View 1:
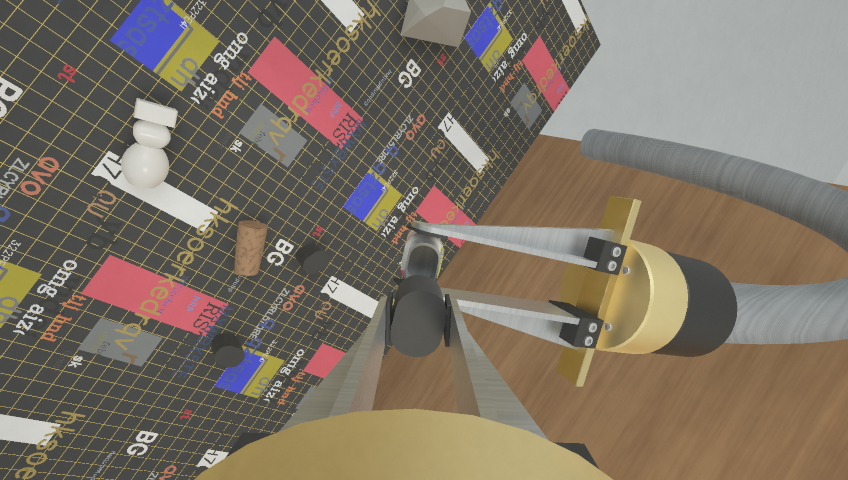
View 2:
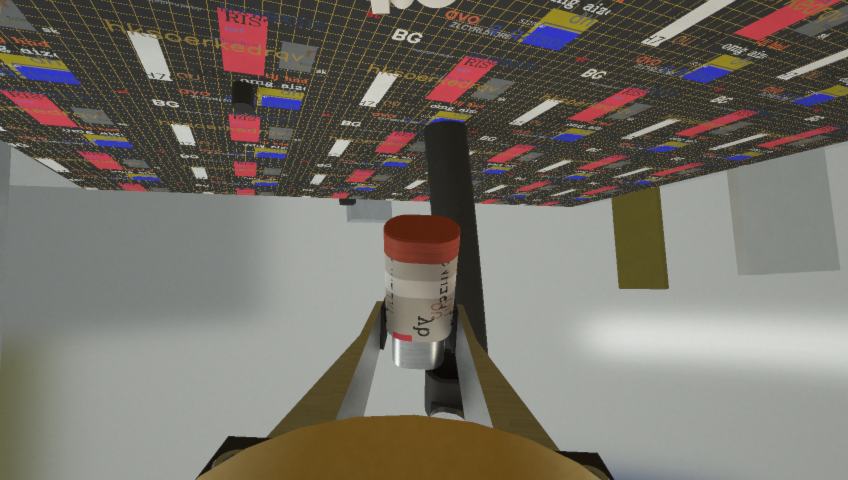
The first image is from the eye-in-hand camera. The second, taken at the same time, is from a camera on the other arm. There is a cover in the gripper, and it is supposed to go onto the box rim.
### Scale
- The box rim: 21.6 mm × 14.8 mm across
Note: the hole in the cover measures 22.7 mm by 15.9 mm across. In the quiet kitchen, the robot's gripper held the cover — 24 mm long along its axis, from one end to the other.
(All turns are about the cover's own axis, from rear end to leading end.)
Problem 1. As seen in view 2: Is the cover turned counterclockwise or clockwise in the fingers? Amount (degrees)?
11° counterclockwise
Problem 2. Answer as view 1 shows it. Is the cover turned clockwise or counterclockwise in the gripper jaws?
clockwise
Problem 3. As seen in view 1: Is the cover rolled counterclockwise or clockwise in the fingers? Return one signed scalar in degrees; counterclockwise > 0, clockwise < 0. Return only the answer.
-11
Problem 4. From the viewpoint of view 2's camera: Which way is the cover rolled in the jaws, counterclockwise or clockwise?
counterclockwise
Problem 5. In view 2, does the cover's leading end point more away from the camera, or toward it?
toward
